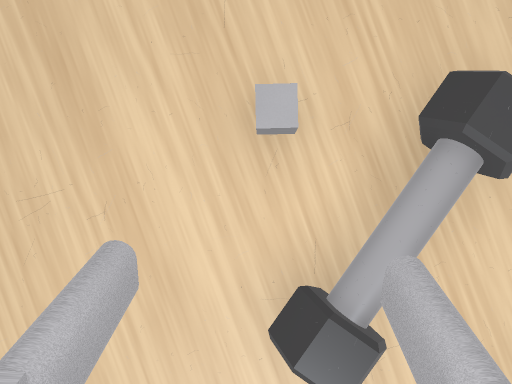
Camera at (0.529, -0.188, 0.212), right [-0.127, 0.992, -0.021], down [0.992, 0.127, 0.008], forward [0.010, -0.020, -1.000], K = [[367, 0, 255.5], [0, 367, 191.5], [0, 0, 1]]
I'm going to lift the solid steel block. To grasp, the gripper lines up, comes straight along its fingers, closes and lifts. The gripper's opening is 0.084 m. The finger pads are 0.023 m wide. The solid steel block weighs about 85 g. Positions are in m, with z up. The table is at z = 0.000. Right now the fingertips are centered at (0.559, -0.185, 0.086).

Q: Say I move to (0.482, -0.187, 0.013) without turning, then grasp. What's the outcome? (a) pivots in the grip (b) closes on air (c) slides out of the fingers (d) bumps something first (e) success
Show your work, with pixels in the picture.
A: Open fingertips: (200, 99) and (354, 106)
Their height above the table: 0.013 m
Way in: clear.
The fingers overlap it by 0.014 m from their tips.
Width at the pads: 0.022 m
Once gripped, the pads press on it head-on.
Weight: about 85 g
Center of mass: (276, 110)
The pads can hold that.
Answer: e

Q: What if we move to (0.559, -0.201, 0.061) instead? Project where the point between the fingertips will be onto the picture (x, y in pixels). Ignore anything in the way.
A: (221, 256)

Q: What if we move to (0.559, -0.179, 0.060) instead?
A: (274, 263)
